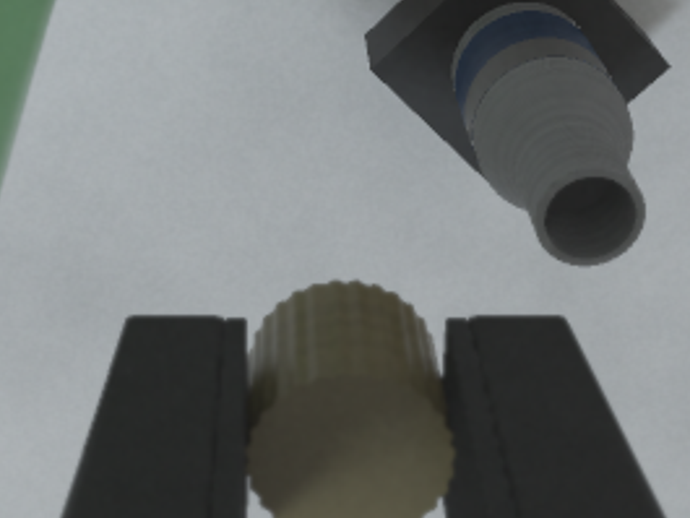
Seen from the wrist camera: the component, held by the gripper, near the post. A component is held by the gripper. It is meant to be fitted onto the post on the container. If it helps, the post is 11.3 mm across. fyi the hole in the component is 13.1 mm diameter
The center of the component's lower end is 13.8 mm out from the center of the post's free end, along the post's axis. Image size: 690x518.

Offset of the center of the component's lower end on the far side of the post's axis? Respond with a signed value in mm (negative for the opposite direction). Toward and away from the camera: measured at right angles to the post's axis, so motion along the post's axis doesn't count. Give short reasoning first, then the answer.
Leading end at [342, 362], post at [590, 218]
Gap along the axis ≈ 13.8 mm
Pushed straight on, it lands at [336, 292]
Its miss has a component of 9.5 px away from the camera
Scale that way ≈ 8.61 px/mm
Offset = 9.5 / 8.61 = 1.1 mm
=> +1.1

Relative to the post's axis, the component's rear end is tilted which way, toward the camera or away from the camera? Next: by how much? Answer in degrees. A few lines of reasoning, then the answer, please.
If it were straight, the component would be seen about 32° from end-on
It's seen about 31° from end-on
Its rear end leans 32 - 31 = 1° toward the camera, so its leading end points away from the camera
=> toward, 1 degree

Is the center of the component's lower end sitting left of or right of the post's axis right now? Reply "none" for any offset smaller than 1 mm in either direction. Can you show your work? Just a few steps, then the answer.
Leading end at [342, 362], post at [590, 218]
Gap along the axis ≈ 13.8 mm
Pushed straight on, it lands at [336, 292]
Its miss has a component of 263.9 px left
Scale that way ≈ 9.84 px/mm
Offset = 263.9 / 9.84 = 26.8 mm
=> left
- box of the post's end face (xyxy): [534, 167, 646, 267]
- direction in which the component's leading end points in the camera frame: [0.00, -0.45, 0.89]
